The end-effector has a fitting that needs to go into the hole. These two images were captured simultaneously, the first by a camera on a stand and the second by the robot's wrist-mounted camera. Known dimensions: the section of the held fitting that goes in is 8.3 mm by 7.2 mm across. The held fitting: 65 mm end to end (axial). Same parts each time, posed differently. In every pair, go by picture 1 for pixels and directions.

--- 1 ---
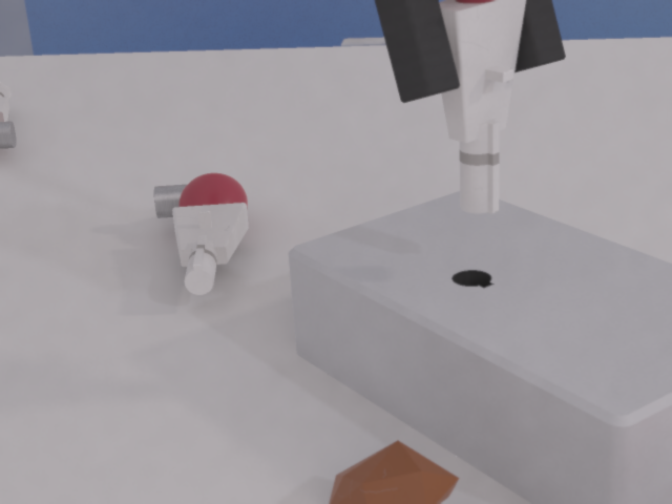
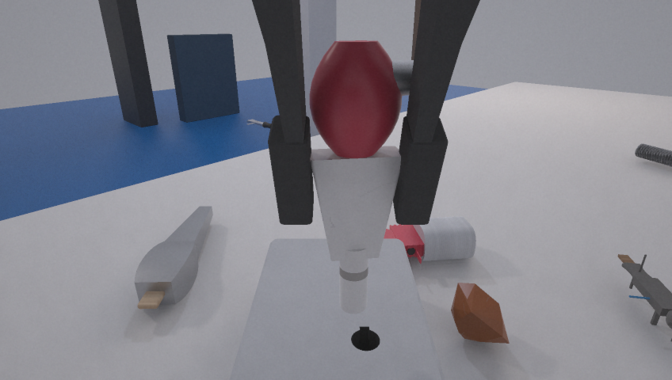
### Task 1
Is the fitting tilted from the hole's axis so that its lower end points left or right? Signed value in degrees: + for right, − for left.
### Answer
-0.6

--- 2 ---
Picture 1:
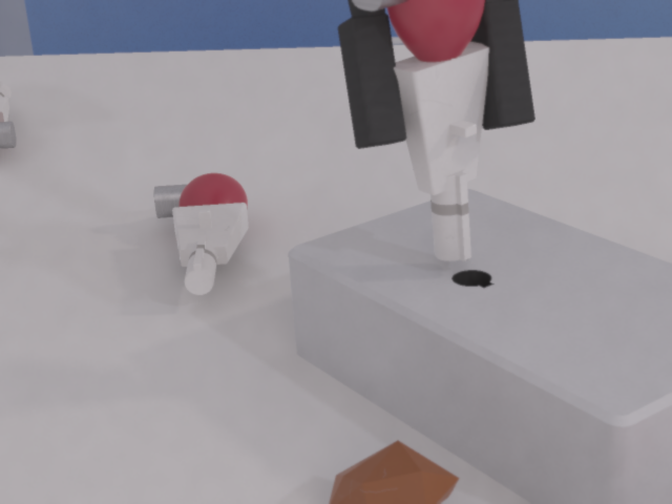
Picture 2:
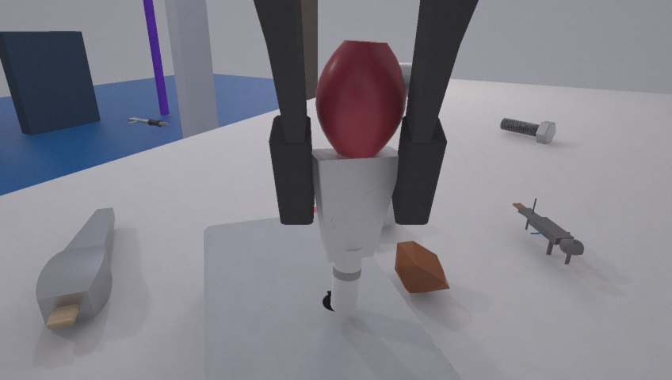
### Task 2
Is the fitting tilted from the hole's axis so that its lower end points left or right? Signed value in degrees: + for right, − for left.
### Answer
+2.0

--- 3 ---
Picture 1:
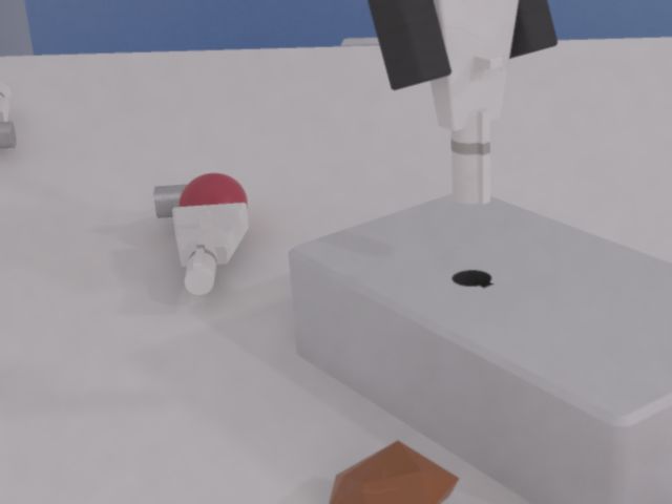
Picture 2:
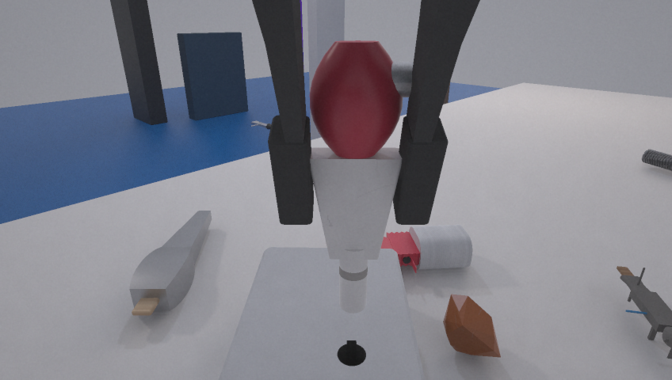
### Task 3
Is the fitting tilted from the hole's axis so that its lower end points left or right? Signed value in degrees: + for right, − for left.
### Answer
-0.2

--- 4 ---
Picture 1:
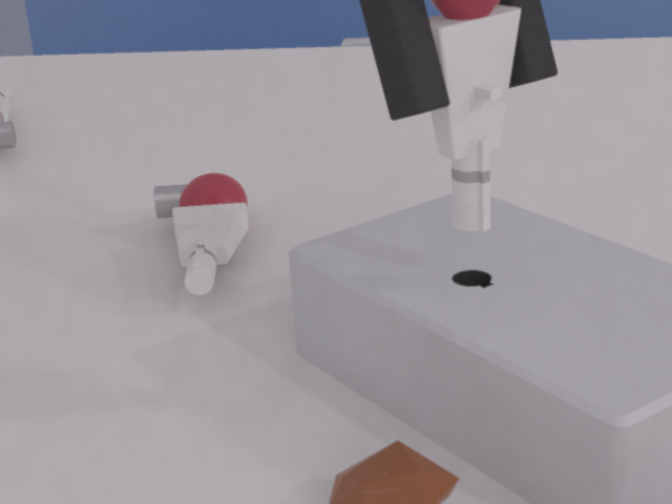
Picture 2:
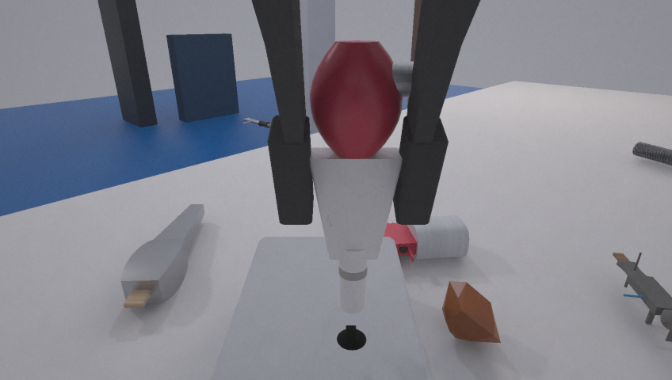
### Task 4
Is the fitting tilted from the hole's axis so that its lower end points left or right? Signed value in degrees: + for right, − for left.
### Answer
0.0

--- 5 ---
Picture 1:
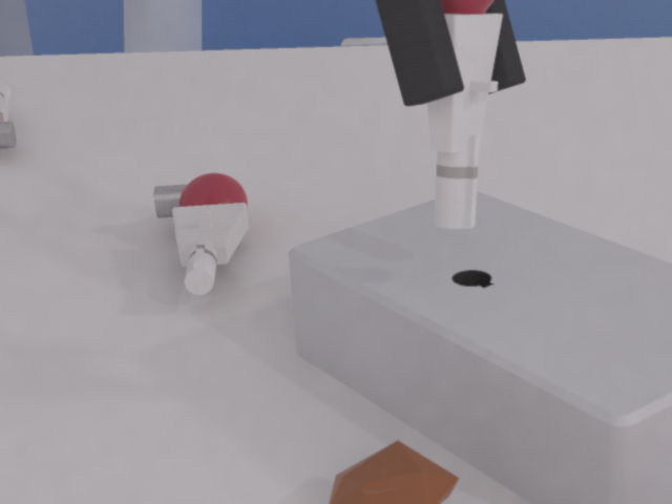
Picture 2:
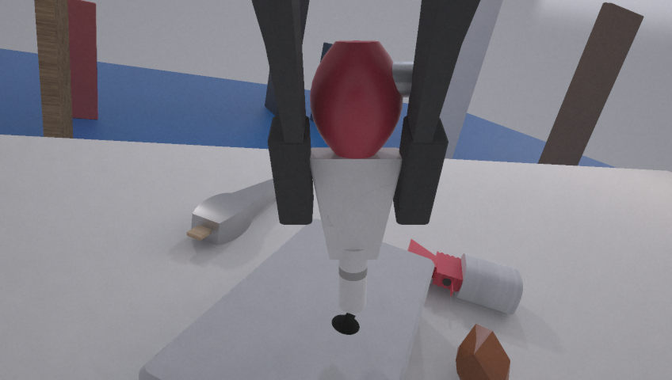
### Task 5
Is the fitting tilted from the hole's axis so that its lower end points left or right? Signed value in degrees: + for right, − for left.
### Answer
-4.0

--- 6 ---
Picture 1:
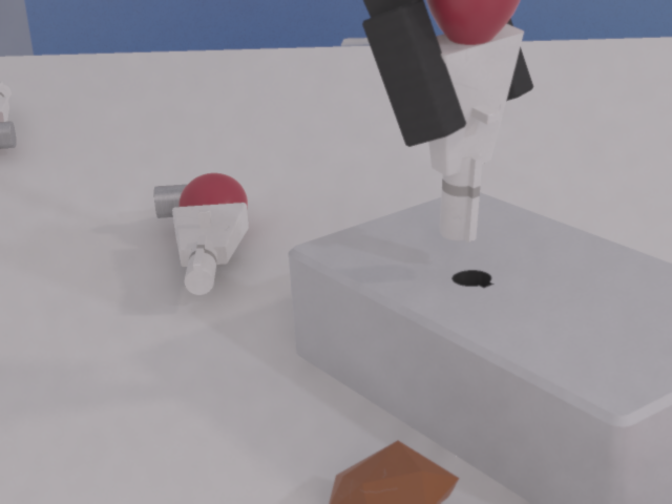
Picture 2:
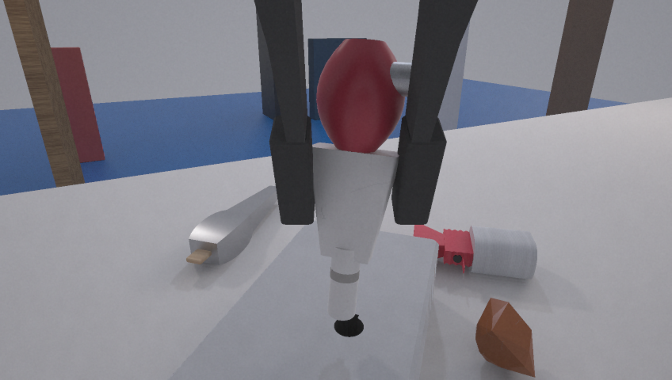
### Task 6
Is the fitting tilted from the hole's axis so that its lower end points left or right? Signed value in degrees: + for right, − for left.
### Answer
-4.7
